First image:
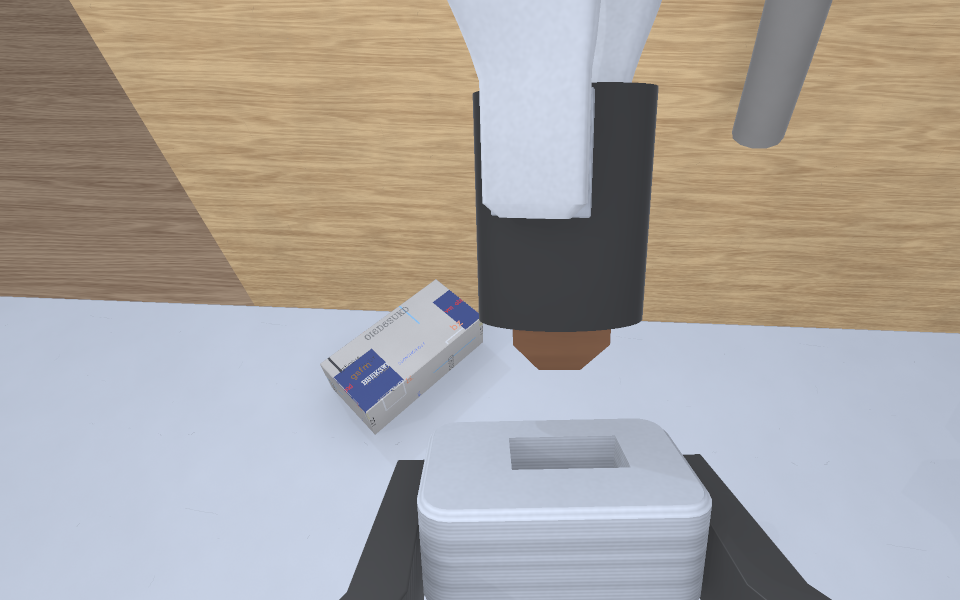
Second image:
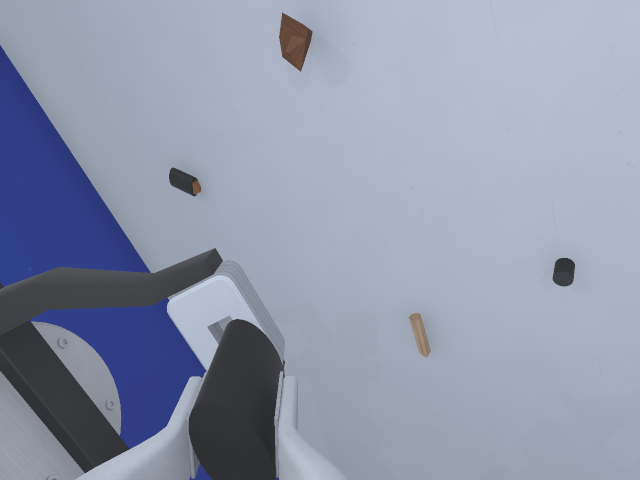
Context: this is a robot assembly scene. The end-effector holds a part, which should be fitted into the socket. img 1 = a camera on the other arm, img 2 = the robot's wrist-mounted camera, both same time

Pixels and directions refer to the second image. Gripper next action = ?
Turn the part 2.7 degrees anticlockwise, as seen from its back end. Shift the part 8.0 mm to the left and 7.5 mm further from the camera. Then slide it straight in.
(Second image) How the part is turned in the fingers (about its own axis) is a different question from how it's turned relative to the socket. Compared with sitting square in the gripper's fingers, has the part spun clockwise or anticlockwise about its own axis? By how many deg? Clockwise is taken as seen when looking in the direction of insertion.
25.2 degrees anticlockwise
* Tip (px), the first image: [558, 366]
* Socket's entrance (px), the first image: [566, 451]
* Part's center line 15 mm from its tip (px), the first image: [560, 281]
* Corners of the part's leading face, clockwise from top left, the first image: [537, 362], [577, 362], [580, 369], [538, 370]
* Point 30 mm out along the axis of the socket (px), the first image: [571, 261]
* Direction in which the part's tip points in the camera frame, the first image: [0.03, 0.96, 0.27]
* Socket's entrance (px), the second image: [232, 342]
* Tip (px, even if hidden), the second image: [258, 343]
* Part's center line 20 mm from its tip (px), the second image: [249, 383]
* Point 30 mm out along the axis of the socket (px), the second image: [211, 401]
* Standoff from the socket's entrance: 9.5 mm
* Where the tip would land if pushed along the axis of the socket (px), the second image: [261, 328]
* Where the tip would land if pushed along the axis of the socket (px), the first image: [557, 416]
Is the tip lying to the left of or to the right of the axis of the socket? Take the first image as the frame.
Left
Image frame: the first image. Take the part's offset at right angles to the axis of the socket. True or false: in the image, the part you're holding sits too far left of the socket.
True
